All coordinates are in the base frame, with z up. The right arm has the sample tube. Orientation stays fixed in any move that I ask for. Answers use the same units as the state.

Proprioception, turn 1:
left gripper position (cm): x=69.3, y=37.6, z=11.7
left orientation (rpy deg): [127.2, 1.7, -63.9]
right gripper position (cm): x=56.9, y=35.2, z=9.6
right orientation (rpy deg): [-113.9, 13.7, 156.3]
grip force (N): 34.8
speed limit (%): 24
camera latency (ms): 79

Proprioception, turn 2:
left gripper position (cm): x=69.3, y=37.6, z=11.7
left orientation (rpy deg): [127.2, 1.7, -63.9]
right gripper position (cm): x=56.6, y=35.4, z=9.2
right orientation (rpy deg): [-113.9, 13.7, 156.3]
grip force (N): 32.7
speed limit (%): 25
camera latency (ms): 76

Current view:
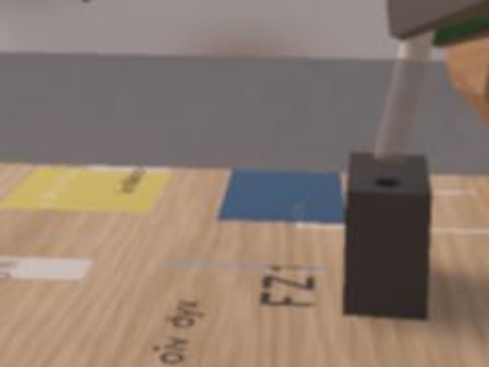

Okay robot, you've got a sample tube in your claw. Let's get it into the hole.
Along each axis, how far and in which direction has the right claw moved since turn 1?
x=-0.3, y=0.2, z=-0.4
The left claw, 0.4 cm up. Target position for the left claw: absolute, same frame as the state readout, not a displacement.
x=69.3, y=37.6, z=12.1
